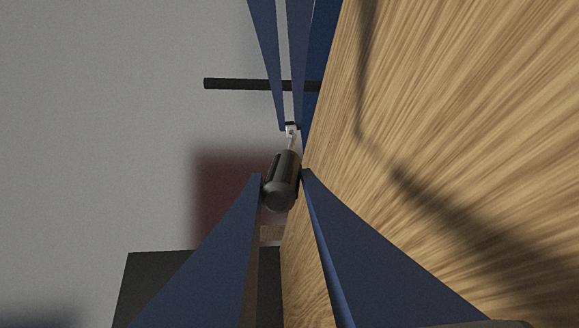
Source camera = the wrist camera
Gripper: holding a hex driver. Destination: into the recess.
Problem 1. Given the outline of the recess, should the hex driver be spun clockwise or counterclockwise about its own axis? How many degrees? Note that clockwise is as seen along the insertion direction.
Can't tell exactly from this view: probably between 53° clockwise and 10° clockwise. I'd look again from closer, or from another side.
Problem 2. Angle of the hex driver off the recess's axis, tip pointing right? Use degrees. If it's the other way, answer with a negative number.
+9
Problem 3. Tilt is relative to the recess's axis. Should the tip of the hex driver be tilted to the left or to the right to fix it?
The tip should be tilted to the left.
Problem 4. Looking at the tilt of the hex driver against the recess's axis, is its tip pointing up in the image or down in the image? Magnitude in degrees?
6° up
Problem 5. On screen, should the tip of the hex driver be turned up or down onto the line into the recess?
down
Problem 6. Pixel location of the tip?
(294, 135)
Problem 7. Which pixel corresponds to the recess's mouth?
(291, 132)
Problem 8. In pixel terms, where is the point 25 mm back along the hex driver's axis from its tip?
(291, 146)
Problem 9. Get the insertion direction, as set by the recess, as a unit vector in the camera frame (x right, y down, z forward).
[-0.06, -0.31, 0.95]
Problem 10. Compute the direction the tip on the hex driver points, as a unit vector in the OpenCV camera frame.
[0.10, -0.40, 0.91]
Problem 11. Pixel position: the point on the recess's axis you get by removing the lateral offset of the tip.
(292, 134)
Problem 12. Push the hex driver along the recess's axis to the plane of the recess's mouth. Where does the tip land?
(293, 133)
